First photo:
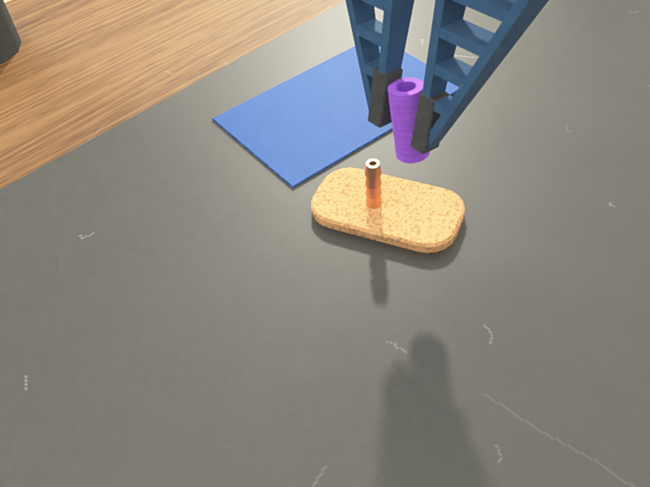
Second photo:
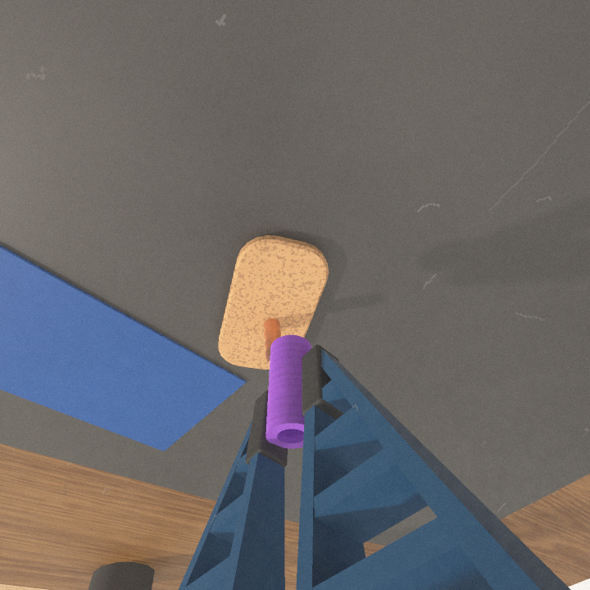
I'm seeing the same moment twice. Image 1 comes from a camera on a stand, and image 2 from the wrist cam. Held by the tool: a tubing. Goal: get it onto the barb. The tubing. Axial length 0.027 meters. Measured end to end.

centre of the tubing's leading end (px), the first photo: [412, 154]
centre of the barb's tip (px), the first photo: [372, 163]
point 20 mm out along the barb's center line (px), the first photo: [371, 119]
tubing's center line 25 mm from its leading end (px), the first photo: [406, 91]
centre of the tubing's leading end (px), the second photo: [291, 348]
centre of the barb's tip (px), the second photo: [275, 363]
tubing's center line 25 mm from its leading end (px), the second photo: [291, 429]
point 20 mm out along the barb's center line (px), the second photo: [279, 414]
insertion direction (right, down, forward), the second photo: [-0.11, -0.56, 0.82]
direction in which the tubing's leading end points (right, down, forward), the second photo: [-0.01, -0.65, 0.76]
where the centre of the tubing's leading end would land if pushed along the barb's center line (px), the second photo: [288, 328]
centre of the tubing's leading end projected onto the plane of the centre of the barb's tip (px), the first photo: [412, 172]

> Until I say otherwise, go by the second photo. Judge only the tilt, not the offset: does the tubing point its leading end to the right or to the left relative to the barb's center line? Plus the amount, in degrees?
right, 6°

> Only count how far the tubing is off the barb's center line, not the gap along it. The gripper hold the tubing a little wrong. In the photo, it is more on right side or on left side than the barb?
Right side

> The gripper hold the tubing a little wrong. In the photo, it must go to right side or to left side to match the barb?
Left side

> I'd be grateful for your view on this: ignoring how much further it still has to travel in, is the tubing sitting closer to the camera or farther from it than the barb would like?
closer

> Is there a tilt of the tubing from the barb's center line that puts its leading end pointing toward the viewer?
yes

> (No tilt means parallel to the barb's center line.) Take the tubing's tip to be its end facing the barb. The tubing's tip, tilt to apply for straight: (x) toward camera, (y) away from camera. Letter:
y

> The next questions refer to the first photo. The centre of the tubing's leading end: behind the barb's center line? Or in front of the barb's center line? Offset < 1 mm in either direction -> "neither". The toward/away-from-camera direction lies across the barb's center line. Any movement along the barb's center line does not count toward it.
in front

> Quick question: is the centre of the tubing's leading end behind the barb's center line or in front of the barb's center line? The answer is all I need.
in front
